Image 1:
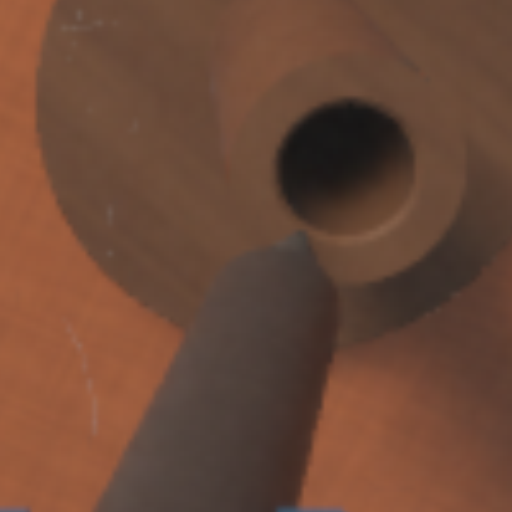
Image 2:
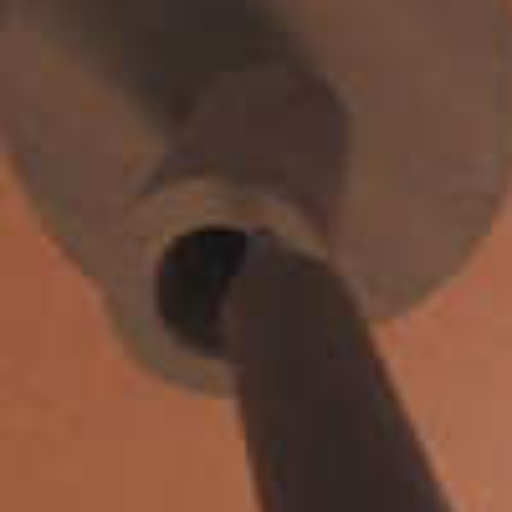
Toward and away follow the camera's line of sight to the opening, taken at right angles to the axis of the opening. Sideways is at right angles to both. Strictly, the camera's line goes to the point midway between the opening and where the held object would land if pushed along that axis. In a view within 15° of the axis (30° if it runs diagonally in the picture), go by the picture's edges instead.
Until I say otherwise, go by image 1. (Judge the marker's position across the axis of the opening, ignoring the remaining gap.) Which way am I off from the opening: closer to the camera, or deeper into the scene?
Deeper into the scene.

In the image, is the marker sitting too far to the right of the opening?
No

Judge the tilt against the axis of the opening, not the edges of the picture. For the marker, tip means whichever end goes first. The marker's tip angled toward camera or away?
away

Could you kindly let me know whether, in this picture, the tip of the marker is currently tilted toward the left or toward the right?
The tip is tilted toward the right.
